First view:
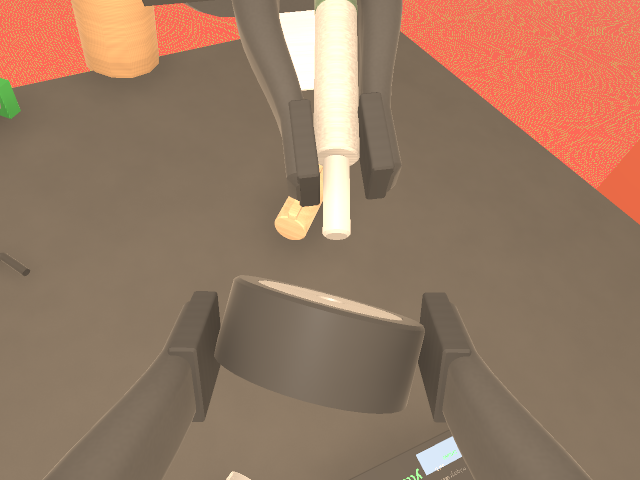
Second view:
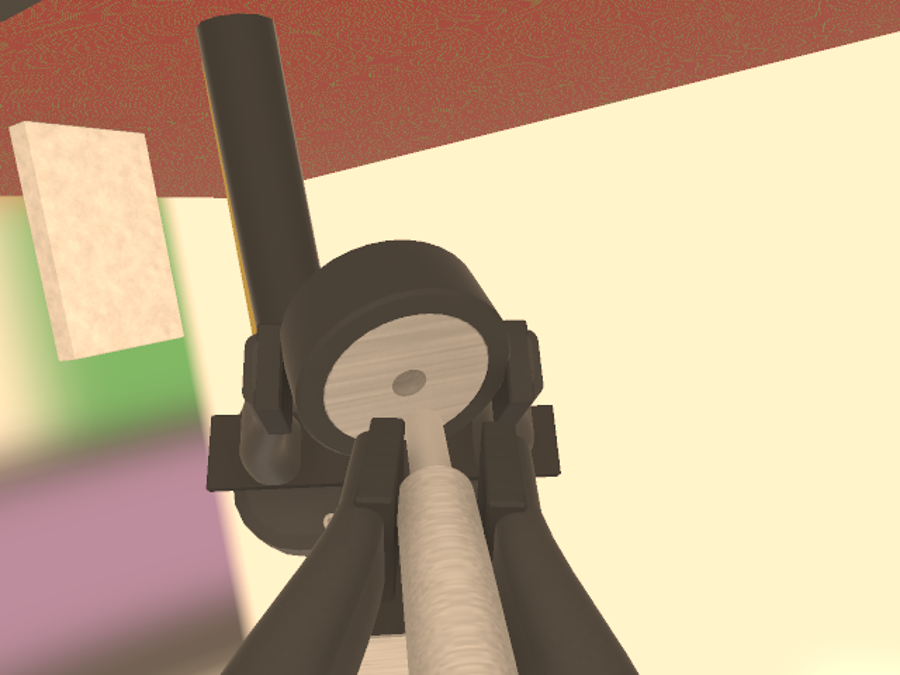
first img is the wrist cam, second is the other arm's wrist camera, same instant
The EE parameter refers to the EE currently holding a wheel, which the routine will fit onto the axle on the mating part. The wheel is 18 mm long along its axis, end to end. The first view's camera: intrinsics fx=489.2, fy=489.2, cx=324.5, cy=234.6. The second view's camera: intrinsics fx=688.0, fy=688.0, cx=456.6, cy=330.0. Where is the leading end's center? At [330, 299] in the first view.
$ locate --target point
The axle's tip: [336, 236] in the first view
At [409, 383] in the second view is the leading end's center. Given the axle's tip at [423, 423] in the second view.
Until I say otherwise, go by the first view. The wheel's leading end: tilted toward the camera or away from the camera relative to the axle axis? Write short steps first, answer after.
If it were straight, the wheel would be seen about 79° from end-on
It's seen about 94° from end-on
Its tail end leans 94 - 79 = 15° away from the camera, so its leading end points toward the camera
So: toward
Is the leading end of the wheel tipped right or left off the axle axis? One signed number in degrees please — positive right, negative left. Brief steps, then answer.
Leading end at [330, 299]
10 mm back along its center line: [319, 341]
If it were straight, that would be at [330, 343]
The difference has a component of 11.3 px left
At about 4.43 px/mm, that's 11.3 / 4.43 = 2.6 mm
Its tail end leans asin(2.6 / 10) = 15° that way, so its leading end points right
So: +15
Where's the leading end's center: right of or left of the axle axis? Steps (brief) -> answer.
Leading end at [330, 299], axle at [336, 236]
Gap along the axis ≈ 15.3 mm
Pushed straight on, it lands at [330, 236]
Its miss has a component of 6.2 px left
Scale that way ≈ 4.17 px/mm
Offset = 6.2 / 4.17 = 1.5 mm
So: left
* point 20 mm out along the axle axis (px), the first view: [336, 319]
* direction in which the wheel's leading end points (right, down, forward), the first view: [0.26, -0.97, 0.06]
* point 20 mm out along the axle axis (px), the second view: [415, 371]
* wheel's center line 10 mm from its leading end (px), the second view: [394, 351]
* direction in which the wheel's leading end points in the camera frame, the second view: [0.35, 0.61, -0.70]
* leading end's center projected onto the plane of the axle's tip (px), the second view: [415, 423]
